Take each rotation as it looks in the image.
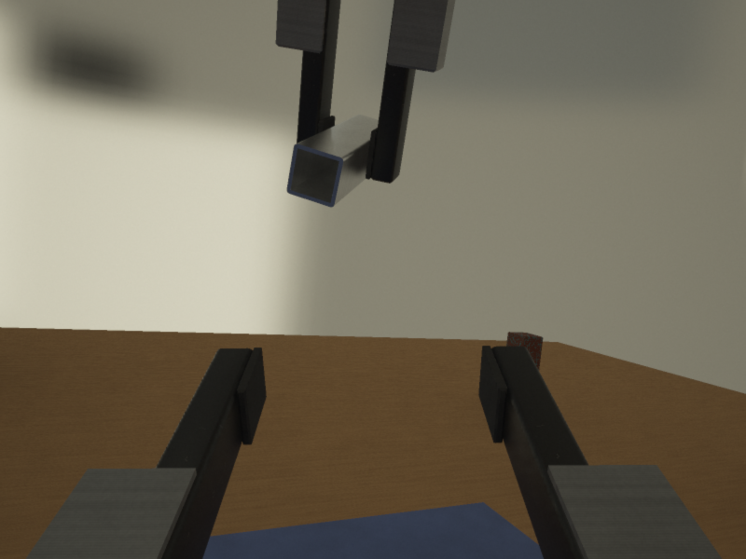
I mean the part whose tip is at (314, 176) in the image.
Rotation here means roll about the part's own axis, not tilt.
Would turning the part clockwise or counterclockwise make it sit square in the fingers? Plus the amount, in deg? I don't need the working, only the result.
5.9° counterclockwise
